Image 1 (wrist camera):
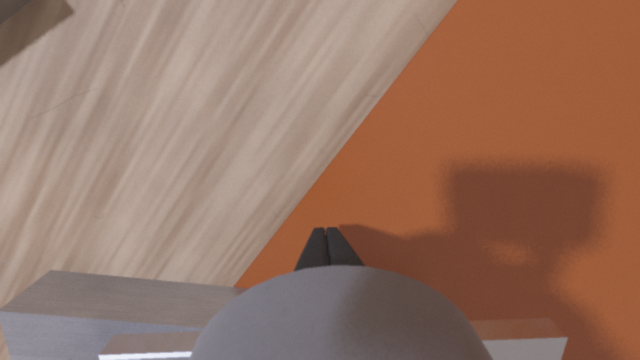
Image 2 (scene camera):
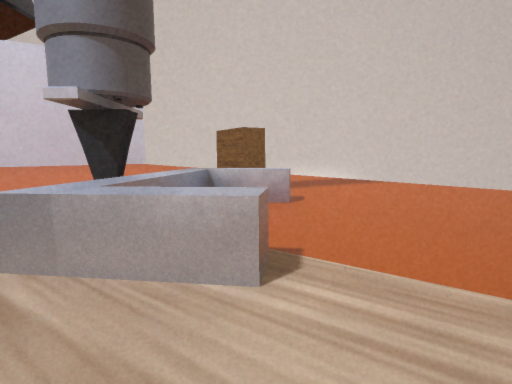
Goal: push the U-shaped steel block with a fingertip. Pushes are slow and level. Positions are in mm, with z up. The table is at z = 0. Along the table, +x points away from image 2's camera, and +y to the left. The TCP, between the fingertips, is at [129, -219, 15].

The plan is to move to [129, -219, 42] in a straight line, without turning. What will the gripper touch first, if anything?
Nothing
